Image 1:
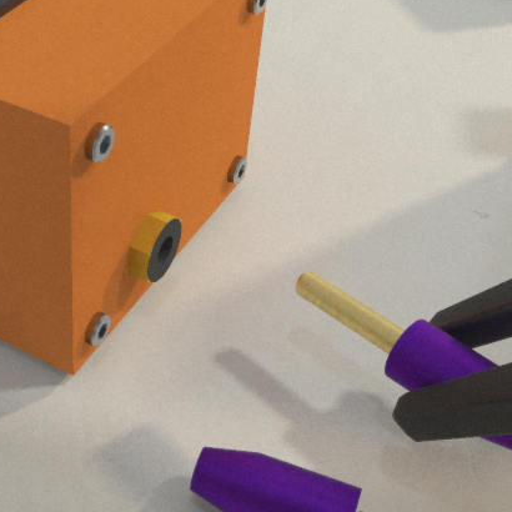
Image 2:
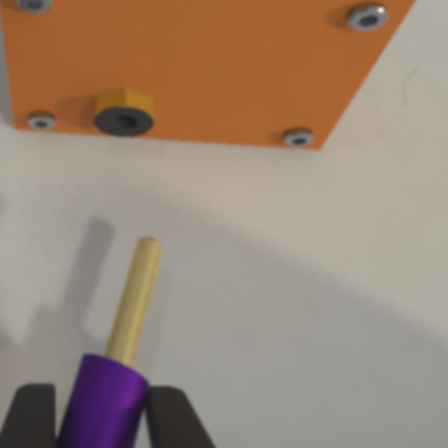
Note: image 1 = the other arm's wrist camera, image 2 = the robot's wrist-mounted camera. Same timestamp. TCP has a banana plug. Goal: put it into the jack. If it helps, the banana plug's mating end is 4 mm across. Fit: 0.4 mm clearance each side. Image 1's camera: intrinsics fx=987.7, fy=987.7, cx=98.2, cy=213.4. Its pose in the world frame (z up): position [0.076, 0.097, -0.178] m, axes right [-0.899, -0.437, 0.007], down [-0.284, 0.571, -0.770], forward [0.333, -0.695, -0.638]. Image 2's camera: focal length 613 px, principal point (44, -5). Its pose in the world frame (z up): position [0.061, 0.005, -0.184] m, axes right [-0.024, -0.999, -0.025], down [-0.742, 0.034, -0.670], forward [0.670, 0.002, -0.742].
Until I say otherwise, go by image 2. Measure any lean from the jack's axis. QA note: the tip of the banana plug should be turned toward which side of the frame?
Left
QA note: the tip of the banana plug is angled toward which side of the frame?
Right
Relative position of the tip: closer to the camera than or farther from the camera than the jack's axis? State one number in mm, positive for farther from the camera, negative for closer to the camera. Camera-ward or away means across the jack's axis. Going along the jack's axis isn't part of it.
-1
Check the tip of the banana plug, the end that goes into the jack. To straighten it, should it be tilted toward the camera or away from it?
Toward the camera
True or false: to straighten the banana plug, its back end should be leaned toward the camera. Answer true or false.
false
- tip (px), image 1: (301, 280)
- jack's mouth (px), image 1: (164, 250)
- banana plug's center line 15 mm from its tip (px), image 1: (387, 336)
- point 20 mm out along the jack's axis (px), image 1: (286, 300)
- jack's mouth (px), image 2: (123, 122)
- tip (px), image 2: (151, 241)
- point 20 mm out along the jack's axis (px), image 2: (123, 238)
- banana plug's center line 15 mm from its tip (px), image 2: (122, 346)
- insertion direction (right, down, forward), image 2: [0.09, -0.74, 0.67]
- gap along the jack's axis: 20 mm
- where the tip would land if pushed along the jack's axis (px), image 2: (147, 121)
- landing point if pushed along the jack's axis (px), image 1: (178, 231)
